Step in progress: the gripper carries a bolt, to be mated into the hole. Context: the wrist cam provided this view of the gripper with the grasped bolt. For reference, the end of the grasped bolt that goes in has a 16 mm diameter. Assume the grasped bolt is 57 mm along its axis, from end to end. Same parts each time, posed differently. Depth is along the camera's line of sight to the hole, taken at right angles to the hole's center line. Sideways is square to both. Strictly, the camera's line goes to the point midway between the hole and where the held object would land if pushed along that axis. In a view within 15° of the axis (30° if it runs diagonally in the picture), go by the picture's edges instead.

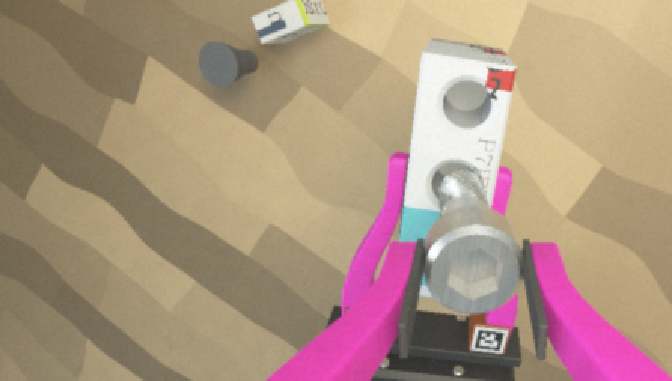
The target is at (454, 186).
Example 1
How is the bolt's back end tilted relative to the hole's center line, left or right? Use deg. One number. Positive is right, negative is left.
3
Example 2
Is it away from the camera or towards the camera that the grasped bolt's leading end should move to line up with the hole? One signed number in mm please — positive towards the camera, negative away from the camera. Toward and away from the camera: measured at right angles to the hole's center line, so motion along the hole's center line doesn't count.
1.0

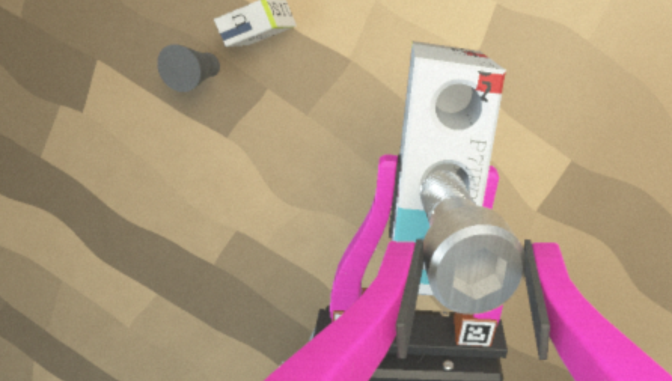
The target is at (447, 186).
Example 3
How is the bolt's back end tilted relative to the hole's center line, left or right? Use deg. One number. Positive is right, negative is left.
5
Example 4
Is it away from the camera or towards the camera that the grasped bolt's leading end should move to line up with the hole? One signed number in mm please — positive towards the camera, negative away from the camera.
-1.4

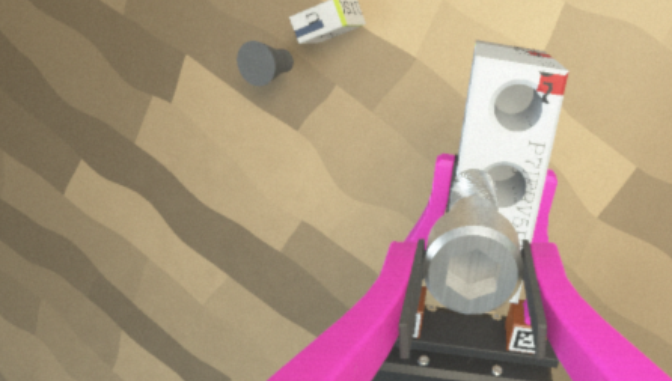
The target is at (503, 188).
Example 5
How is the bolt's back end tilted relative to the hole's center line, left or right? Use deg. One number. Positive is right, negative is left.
0
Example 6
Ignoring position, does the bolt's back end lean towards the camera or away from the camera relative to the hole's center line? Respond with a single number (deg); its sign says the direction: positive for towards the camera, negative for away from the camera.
0
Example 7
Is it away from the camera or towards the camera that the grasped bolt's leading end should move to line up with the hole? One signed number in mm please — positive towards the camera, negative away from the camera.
-1.4

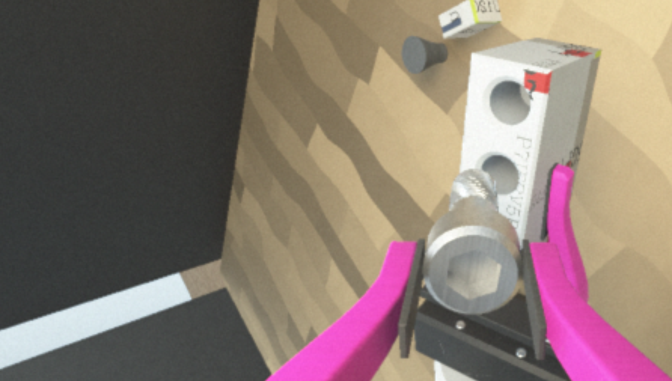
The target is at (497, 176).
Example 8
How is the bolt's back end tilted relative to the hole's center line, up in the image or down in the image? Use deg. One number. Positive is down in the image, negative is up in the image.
17
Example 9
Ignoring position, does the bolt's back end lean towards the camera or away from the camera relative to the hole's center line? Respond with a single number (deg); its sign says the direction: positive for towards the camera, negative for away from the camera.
23
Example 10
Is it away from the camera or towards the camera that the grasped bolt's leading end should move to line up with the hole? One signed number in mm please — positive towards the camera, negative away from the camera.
-1.2

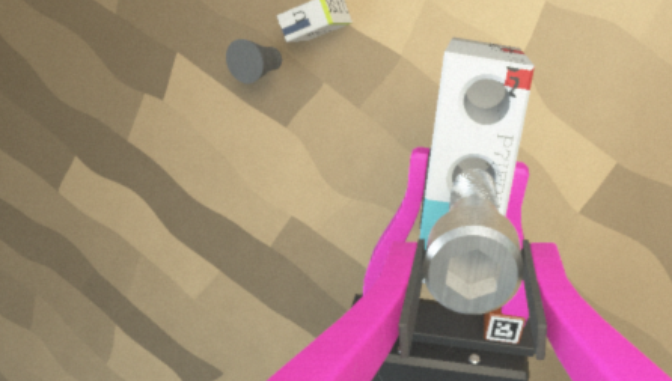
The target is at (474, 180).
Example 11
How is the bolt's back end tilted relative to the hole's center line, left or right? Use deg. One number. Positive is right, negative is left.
0
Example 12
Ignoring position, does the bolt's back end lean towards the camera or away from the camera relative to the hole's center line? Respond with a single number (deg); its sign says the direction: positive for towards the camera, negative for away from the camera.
0
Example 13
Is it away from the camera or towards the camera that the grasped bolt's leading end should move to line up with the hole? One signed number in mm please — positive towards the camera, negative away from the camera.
0.0

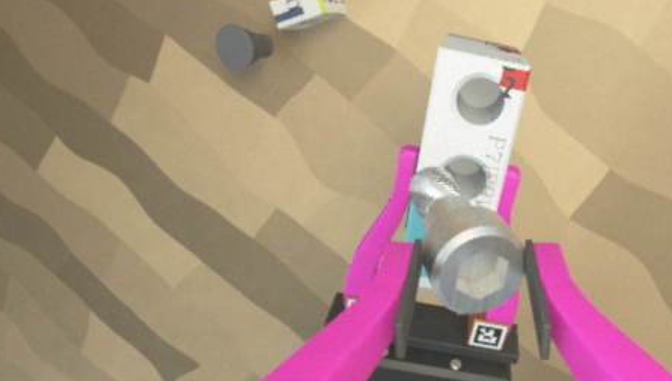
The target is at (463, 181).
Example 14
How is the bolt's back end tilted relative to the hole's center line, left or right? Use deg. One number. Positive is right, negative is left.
17
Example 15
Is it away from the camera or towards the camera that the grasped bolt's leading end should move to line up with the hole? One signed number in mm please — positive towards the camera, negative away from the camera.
1.7

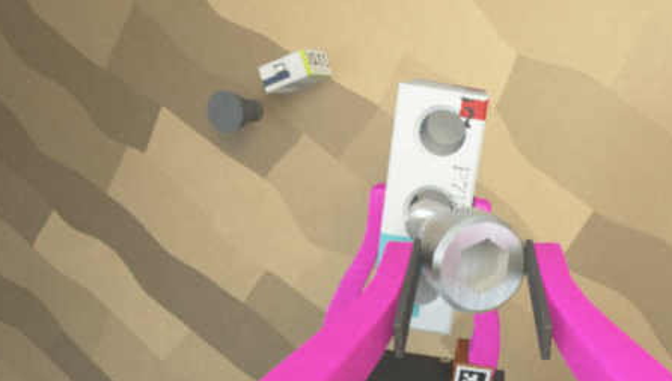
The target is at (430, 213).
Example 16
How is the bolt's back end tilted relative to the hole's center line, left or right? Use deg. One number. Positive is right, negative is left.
17
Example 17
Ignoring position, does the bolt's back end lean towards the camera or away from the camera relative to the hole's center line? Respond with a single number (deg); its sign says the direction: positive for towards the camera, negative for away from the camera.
11
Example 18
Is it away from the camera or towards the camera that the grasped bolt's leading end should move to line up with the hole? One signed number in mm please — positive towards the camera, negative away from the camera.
1.8

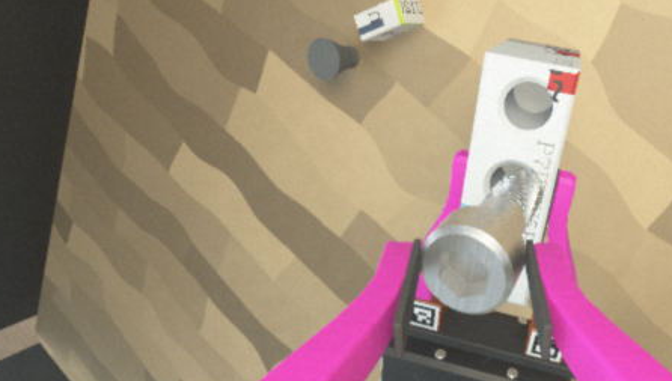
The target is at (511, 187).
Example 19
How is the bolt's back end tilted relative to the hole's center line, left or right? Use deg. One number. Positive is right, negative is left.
-8
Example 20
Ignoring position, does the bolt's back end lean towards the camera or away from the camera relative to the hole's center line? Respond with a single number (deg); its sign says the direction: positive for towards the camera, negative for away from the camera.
-3
